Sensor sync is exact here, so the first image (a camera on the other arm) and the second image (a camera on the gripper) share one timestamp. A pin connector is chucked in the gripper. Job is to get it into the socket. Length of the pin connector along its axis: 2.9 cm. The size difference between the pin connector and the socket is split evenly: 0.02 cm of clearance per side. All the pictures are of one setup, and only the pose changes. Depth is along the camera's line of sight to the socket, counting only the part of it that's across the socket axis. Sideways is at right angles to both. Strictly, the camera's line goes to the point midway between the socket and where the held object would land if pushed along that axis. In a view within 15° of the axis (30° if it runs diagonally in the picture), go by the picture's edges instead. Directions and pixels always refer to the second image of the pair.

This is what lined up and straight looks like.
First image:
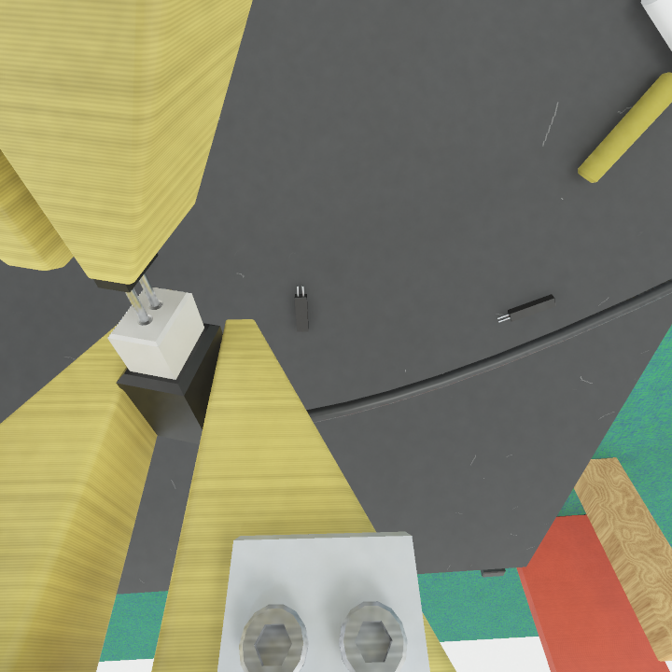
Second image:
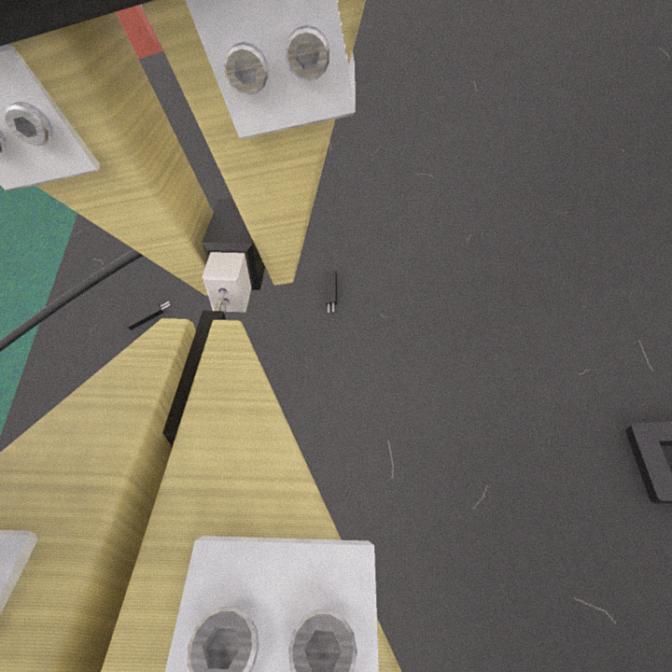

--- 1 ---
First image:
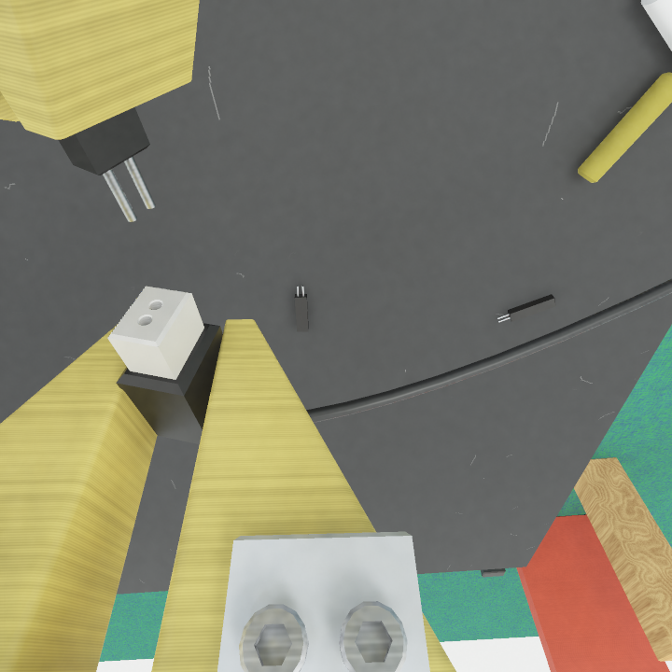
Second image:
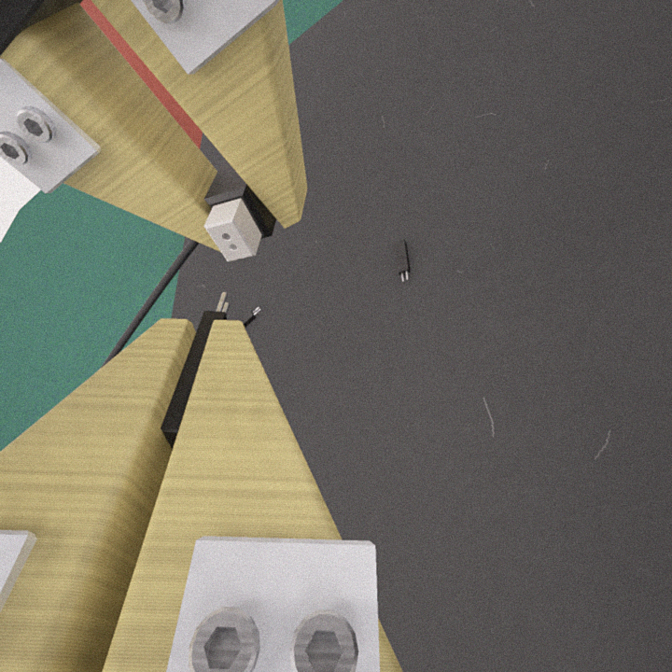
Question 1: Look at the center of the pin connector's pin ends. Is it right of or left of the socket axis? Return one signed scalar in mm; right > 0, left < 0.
+2.8
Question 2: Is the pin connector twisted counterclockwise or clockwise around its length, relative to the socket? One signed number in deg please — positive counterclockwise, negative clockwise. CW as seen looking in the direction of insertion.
-20
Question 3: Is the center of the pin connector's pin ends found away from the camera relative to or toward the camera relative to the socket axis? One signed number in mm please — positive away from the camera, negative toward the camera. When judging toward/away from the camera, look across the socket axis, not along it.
+3.7
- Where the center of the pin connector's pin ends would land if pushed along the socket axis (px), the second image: (238, 261)
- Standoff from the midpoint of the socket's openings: 10.8 mm

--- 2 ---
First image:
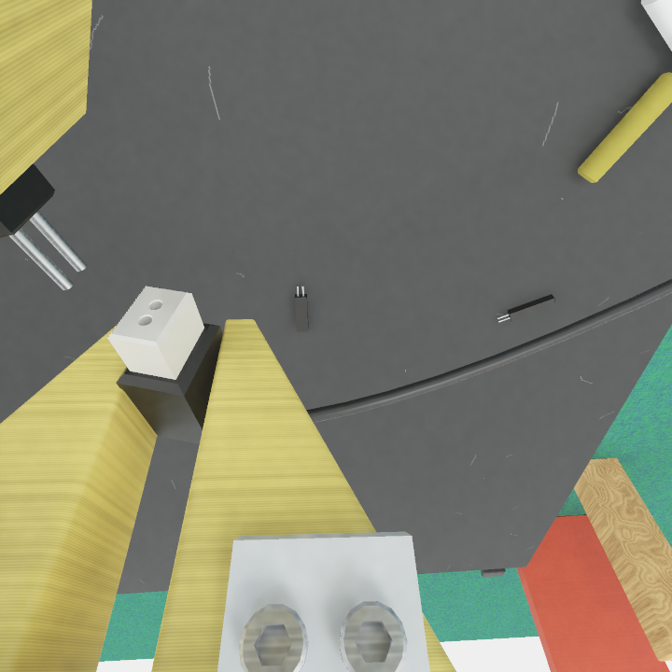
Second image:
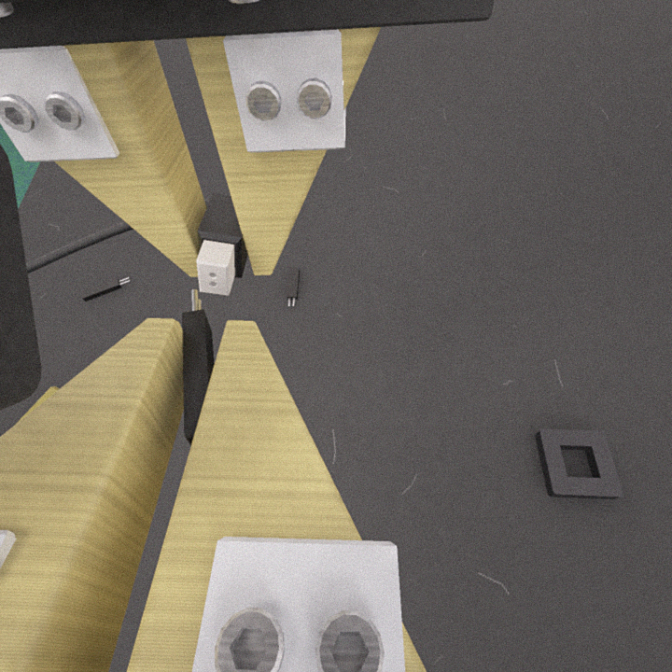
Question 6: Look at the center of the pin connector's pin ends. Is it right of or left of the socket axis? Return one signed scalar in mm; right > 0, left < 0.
-2.0
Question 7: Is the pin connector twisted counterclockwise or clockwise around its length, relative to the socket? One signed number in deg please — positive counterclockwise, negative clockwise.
+9
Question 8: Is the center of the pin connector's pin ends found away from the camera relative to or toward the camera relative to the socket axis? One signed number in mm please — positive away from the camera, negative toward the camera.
-5.9
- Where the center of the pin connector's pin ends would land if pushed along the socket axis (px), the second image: (210, 256)
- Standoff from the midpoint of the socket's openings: 11.1 mm
